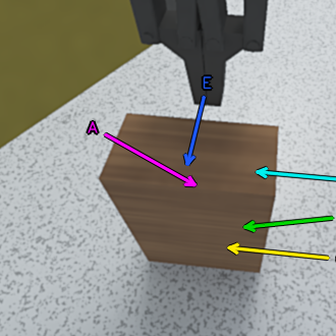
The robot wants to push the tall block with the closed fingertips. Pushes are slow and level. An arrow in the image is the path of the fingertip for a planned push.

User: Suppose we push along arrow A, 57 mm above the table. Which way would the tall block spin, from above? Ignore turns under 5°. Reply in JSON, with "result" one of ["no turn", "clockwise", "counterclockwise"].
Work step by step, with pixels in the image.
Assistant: The push goes from (105, 134) to (194, 184).
In the image, it goes mostly right.
The center of mass is at (202, 204). Projected to the push's height, it's at (200, 191).
The push's line passes through the center of mass.
Pushing right, through the center of mass, slides it with almost no turn.
Answer: {"result": "no turn"}
